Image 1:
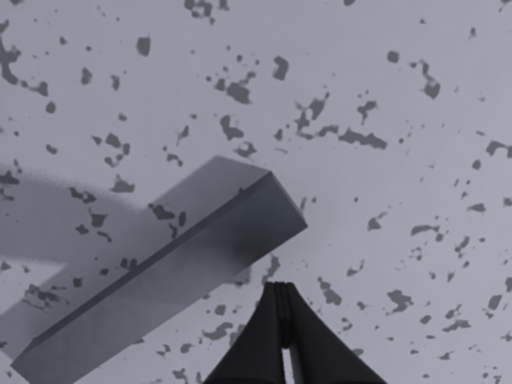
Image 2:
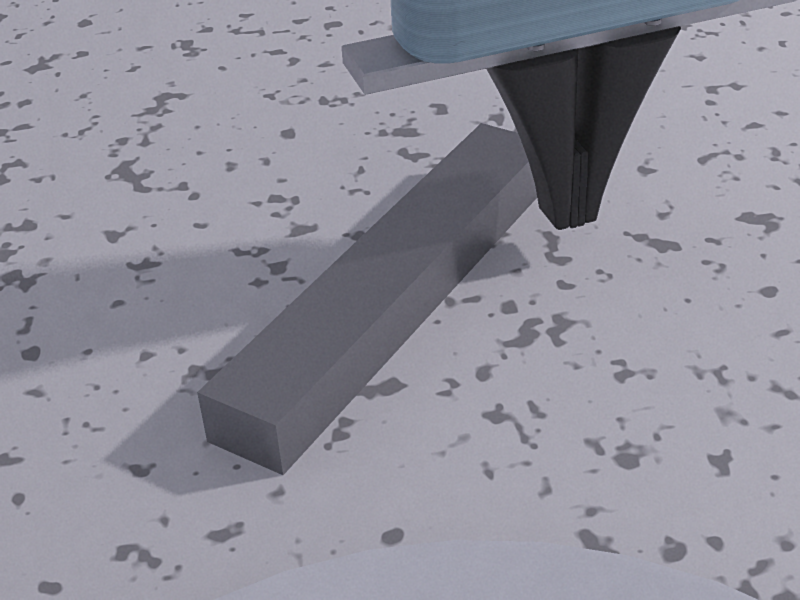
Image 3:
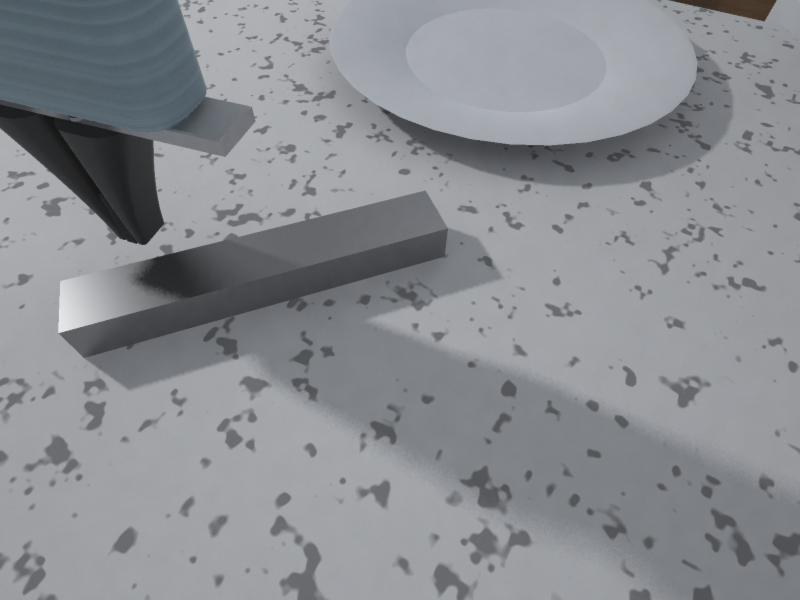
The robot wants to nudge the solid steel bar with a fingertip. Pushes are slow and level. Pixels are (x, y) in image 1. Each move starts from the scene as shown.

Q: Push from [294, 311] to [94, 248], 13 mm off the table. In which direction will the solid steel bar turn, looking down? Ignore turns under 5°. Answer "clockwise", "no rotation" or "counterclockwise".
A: counterclockwise

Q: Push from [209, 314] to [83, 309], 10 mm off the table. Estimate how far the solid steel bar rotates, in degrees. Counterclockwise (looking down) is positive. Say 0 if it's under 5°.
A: -17

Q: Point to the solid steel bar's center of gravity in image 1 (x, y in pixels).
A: [156, 289]
